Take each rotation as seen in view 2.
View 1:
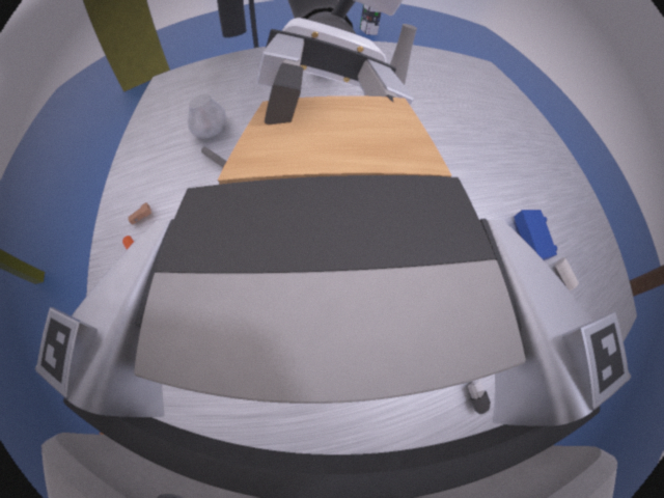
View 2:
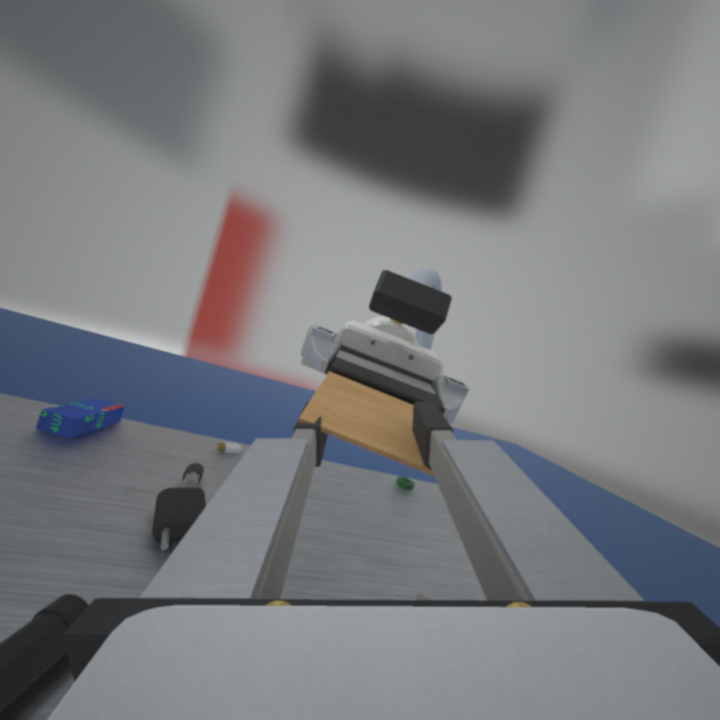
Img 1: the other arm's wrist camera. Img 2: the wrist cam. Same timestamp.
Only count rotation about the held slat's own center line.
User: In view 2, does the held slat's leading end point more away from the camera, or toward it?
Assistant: Away

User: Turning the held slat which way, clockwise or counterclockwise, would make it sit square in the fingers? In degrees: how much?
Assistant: Counterclockwise, 20.9 deg
